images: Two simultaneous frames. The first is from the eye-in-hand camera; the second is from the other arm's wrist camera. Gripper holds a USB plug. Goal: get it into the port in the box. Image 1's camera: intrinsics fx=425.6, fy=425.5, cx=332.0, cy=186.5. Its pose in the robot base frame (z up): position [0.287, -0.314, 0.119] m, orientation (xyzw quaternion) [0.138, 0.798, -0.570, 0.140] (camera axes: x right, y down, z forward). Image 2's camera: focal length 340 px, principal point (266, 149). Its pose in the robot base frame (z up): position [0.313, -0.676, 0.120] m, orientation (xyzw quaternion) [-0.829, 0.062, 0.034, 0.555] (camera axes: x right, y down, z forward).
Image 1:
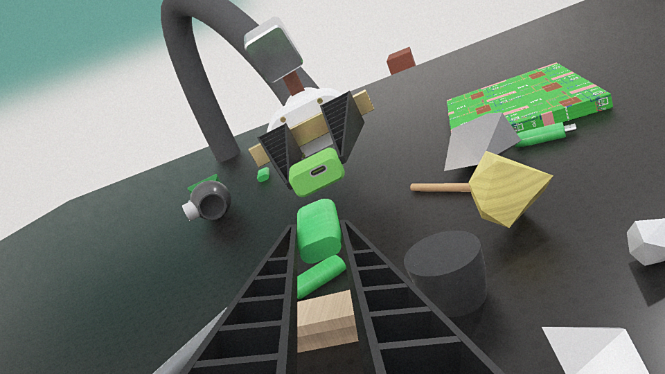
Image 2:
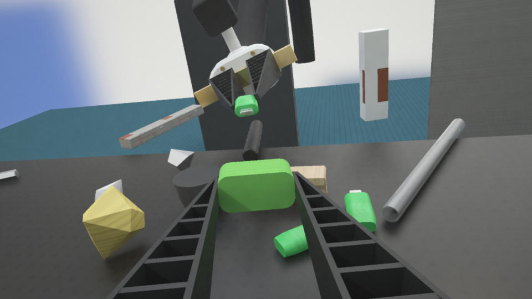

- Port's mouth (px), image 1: (318, 170)
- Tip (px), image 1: (315, 204)
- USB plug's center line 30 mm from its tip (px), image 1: (319, 238)
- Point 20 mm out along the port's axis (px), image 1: (319, 182)
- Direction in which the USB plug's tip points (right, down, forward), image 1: [-0.08, -0.34, 0.94]
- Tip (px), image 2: (246, 113)
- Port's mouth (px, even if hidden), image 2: (249, 170)
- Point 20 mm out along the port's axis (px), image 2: (249, 153)
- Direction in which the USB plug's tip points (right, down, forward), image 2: [0.07, 0.35, -0.94]
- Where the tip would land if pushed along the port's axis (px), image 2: (248, 152)
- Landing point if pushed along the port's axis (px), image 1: (311, 157)
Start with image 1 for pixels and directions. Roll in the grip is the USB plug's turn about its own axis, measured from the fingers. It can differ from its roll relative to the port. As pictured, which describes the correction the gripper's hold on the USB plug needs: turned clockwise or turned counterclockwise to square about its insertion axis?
It needs to be turned clockwise.
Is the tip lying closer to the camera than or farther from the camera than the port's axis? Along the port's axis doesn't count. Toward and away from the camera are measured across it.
Closer
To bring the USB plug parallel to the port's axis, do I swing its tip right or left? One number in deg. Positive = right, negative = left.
0
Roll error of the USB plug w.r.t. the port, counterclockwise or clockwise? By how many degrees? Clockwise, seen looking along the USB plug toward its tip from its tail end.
Clockwise, 4°
